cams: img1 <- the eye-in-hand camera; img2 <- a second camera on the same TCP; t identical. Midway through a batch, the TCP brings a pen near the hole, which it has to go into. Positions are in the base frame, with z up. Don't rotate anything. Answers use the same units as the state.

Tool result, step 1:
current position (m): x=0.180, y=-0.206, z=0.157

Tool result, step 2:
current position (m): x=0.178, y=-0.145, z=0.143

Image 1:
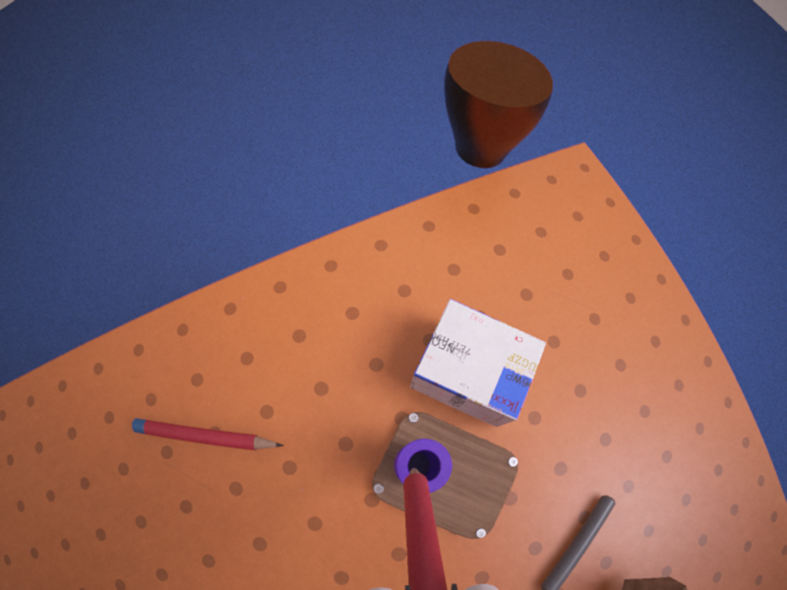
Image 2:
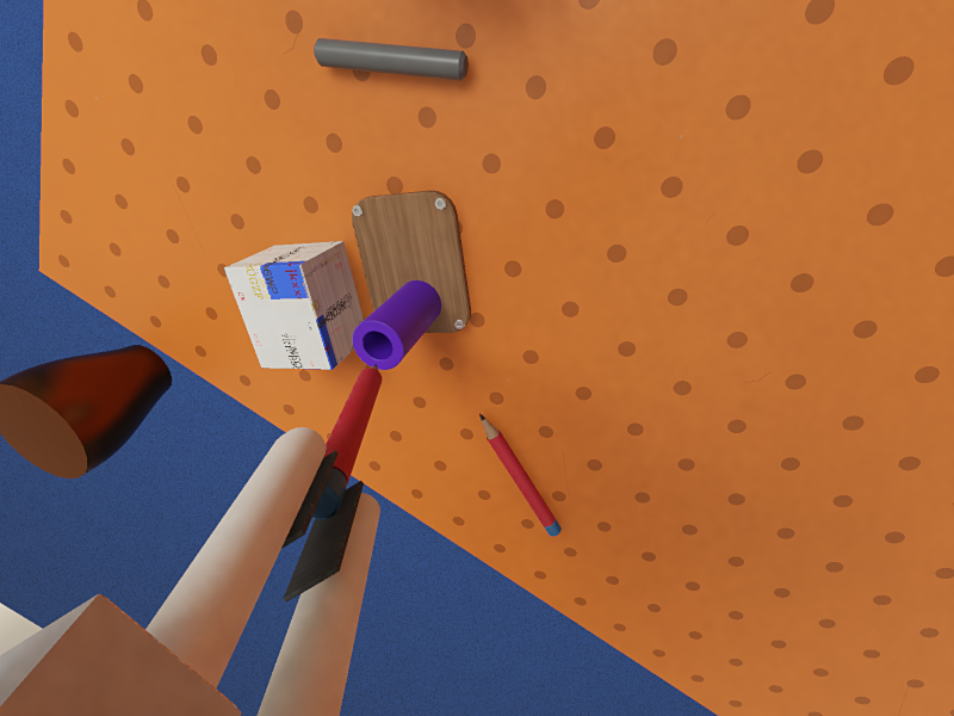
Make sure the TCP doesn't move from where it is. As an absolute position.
x=0.178, y=-0.145, z=0.143

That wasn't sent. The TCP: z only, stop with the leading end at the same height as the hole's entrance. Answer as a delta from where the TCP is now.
x=0.000, y=0.000, z=-0.009
